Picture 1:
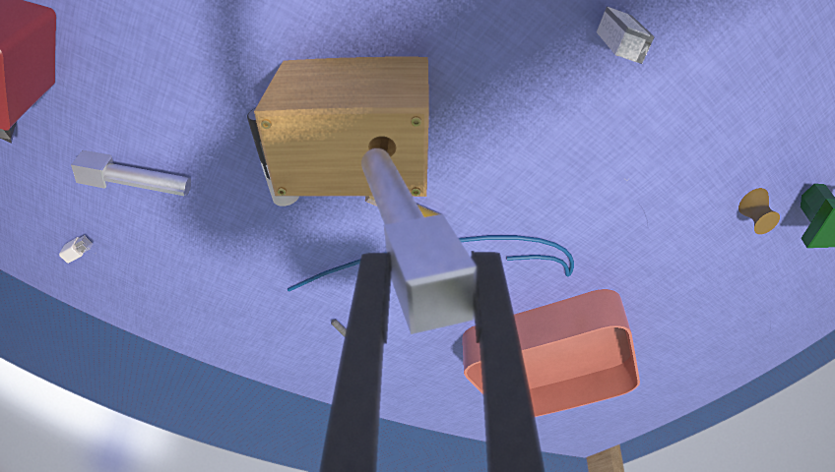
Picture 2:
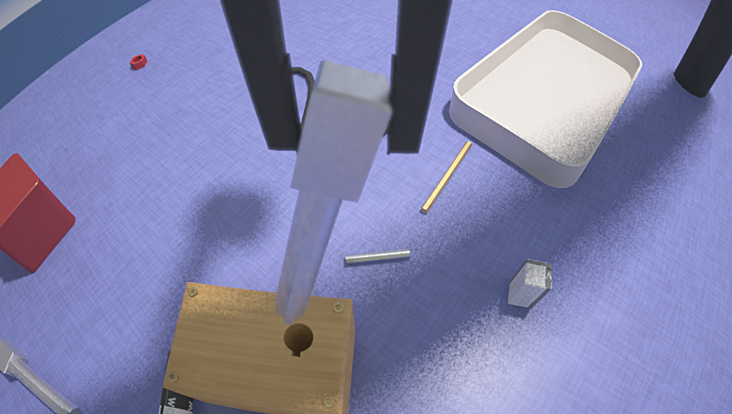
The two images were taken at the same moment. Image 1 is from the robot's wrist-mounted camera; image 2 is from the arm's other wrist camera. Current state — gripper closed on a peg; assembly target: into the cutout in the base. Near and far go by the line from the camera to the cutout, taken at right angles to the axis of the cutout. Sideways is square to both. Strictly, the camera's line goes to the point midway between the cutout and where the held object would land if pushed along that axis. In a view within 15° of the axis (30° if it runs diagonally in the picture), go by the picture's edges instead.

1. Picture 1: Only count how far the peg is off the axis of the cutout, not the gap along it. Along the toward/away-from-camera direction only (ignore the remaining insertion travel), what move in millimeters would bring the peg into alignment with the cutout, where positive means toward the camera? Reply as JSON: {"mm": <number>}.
{"mm": -6.7}
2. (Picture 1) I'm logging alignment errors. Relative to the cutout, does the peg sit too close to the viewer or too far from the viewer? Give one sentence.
It sits too close to the viewer.
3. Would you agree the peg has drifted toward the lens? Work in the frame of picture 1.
Yes
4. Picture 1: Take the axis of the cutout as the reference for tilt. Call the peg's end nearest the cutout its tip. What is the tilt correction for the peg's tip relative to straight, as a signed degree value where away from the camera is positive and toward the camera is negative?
-17°
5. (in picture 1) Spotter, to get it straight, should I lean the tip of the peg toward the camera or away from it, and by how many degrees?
Toward the camera, 17°
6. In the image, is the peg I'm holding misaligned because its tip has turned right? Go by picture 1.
No
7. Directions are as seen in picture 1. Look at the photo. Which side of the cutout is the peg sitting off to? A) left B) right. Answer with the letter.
A
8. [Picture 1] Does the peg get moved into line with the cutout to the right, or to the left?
right
